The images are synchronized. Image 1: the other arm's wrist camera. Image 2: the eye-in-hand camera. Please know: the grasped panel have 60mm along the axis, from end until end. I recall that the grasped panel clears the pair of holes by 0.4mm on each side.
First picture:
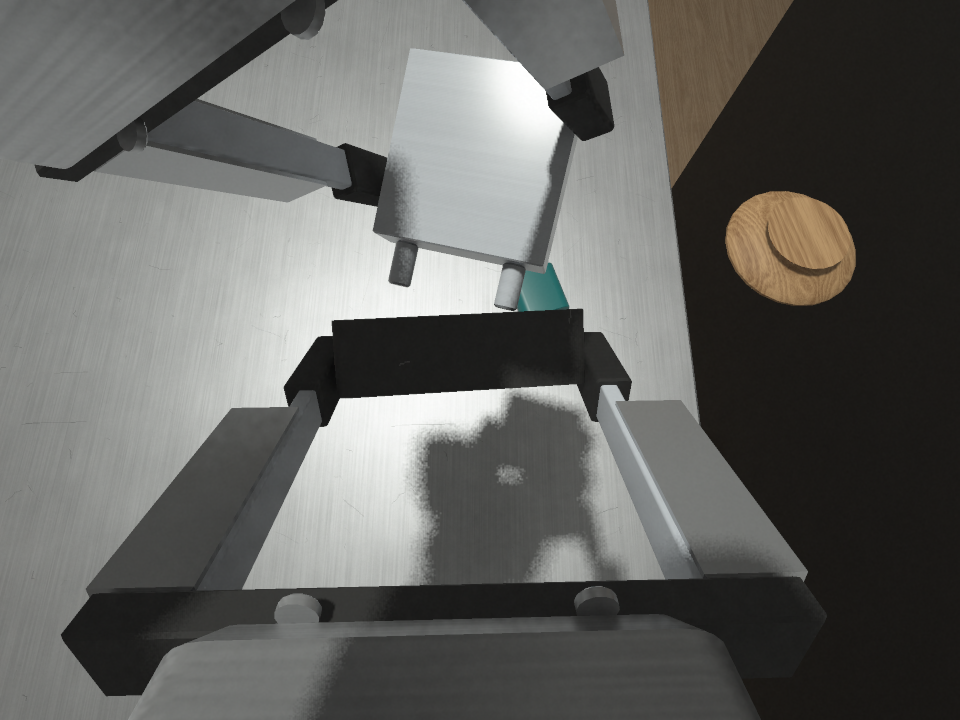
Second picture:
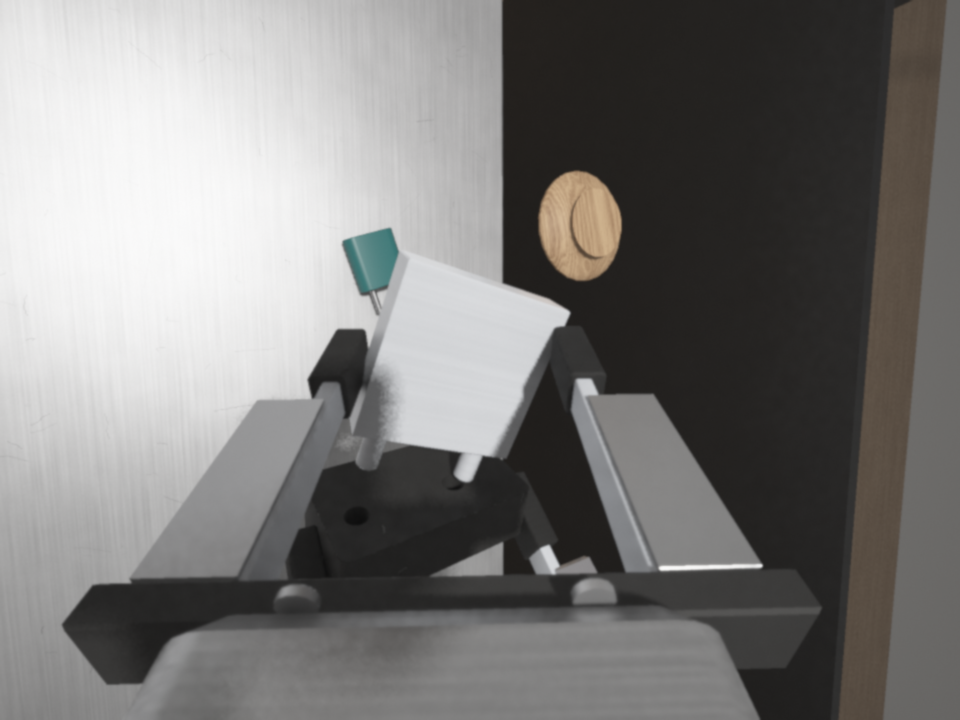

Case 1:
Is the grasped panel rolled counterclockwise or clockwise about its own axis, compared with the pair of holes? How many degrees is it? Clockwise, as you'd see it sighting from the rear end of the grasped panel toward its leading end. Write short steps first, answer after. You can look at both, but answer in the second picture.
Across its leading end, its midline runs from (355, 463) to (471, 477)
Matched to the pair of holes, that would run from (359, 474) to (464, 468)
So it's rolled about 16° clockwise
Answer: Clockwise, 16°
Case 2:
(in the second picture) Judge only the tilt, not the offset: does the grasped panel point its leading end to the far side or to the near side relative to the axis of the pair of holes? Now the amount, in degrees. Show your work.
If it were straight, the grasped panel would be seen about 51° from end-on
It's seen about 59° from end-on
Its rear end leans 59 - 51 = 8° to the far side, so its leading end points to the near side
Answer: Near side, 8°
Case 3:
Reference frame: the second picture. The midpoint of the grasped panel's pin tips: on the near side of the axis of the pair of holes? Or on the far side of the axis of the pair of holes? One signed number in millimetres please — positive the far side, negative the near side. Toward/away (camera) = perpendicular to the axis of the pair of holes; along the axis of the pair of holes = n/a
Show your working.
The second picture: leading end at (416, 471), pair of holes at (408, 498)
The first picture: leading end at (450, 296), pair of holes at (434, 316)
Let g be the gap along the axis, d the offset away from the second picture's camera, and s the offset to the right in the second picture
s ≈ 1.9 mm
In the second picture it looks 7.8 mm out along the axis: 0.74 g + 0.68 d - 0.01 s = 7.8
In the first picture it looks 5.0 mm out along the axis: 1.0 g - 0.01 d + 0.01 s = 5.0
Solving: g = 5.0 mm, d = 6.0 mm
Answer: 6.0
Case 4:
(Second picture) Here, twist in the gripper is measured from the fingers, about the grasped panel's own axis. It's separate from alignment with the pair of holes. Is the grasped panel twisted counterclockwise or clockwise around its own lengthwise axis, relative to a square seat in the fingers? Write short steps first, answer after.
Across its leading end, its midline runs from (355, 463) to (471, 477)
Square in the fingers, that would run from (357, 452) to (474, 489)
So it's rolled about 19° counterclockwise
Answer: Counterclockwise
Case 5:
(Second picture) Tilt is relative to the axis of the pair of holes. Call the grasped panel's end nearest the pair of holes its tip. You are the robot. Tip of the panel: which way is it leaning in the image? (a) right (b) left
b
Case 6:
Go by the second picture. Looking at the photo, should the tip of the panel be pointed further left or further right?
It should be pointed further right.
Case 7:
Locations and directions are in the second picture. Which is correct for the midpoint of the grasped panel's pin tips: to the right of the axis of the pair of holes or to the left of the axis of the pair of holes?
Right
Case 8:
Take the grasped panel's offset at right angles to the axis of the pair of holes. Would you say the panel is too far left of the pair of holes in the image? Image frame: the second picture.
No
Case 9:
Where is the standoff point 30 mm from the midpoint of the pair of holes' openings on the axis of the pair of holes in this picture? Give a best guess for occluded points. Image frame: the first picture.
(427, 199)
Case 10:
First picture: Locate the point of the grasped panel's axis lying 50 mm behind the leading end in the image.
(491, 112)
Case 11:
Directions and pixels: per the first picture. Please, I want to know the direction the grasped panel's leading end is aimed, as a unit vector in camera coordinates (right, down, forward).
[-0.22, 0.97, 0.08]
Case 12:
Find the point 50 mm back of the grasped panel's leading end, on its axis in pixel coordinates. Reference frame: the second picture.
(475, 317)
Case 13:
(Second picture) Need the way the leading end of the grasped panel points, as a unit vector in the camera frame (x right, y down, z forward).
[-0.35, 0.90, 0.27]
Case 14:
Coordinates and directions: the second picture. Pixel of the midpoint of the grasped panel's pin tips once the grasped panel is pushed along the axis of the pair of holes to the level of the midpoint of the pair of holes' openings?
(415, 484)
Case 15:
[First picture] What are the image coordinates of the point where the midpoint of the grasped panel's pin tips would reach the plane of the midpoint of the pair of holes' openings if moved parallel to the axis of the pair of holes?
(451, 315)
